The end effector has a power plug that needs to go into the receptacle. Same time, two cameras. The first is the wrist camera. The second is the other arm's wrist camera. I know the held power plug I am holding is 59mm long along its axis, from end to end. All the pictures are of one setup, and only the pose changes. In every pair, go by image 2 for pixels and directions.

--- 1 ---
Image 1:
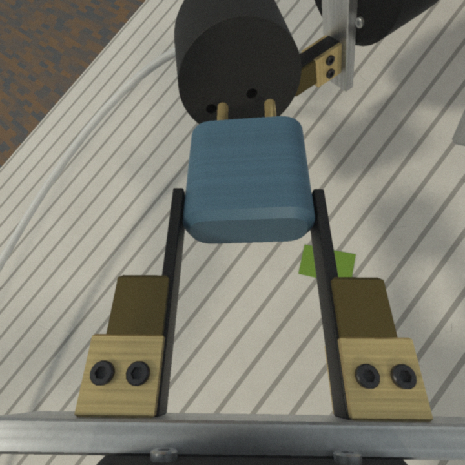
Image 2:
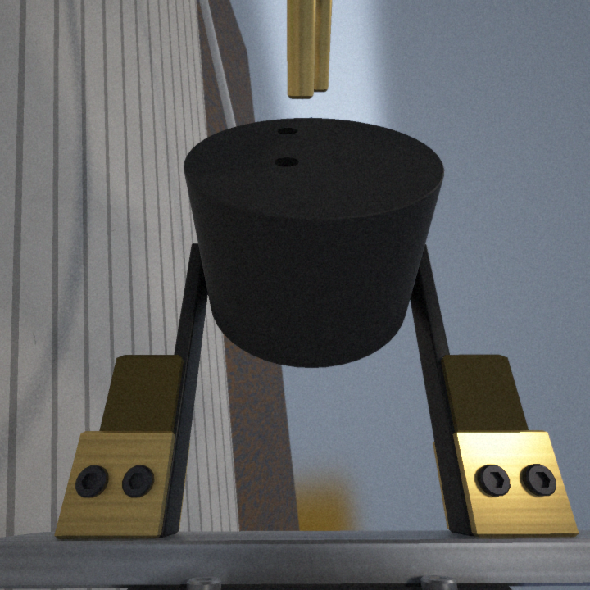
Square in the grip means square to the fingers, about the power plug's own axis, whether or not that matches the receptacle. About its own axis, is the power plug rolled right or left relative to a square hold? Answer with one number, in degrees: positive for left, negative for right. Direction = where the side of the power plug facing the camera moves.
-5.2
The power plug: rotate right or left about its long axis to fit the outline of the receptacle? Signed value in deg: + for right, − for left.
11.9
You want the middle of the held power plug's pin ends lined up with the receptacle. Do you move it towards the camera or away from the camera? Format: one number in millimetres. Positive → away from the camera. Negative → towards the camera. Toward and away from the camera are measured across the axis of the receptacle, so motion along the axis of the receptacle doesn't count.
6

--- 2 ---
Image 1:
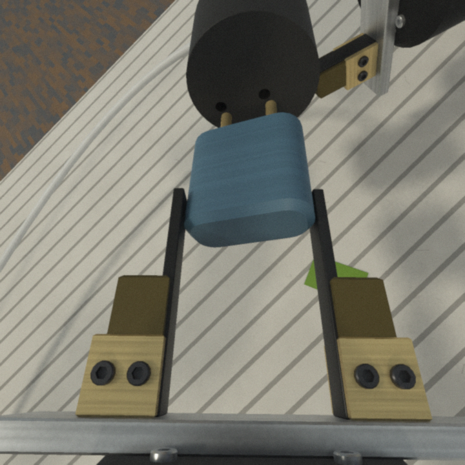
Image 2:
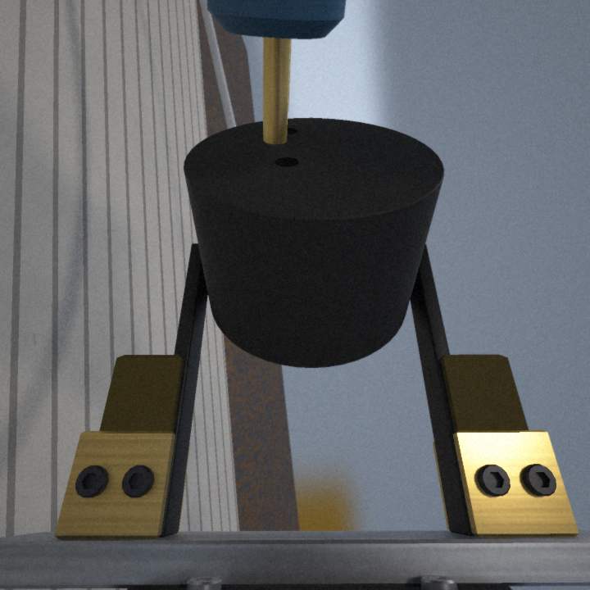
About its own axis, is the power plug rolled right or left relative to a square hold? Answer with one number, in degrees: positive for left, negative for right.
-18.4
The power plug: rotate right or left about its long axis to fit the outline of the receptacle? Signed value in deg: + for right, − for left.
0.7
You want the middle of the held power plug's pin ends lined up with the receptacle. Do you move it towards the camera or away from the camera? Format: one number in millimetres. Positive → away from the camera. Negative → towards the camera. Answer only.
2
